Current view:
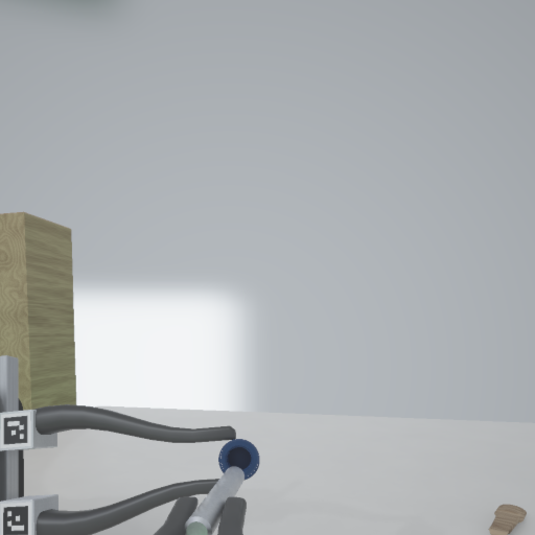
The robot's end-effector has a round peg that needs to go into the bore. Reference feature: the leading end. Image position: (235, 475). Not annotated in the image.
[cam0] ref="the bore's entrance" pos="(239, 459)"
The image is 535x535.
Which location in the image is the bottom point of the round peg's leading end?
(235, 483)

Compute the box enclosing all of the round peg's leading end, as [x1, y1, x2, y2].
[227, 468, 242, 483]

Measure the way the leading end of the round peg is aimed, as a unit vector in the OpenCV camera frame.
[0.19, -0.03, 0.98]

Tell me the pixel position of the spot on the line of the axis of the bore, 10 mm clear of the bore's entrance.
(238, 460)

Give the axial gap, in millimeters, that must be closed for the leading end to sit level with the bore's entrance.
Unclear when looking along the axis: roughly 2 to 21 mm. A side view would settle it.

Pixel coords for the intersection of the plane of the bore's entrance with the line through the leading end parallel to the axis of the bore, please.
(235, 473)

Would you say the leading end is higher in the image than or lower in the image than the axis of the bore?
lower

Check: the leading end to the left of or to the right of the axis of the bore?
left

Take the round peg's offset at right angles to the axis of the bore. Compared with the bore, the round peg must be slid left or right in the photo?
Right

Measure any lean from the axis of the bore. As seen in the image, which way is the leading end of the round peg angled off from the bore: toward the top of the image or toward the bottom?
top

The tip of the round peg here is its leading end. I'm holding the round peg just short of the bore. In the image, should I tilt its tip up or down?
Down

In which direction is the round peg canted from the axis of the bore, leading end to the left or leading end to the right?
right

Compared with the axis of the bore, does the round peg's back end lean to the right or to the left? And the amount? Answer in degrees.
left, 9 deg
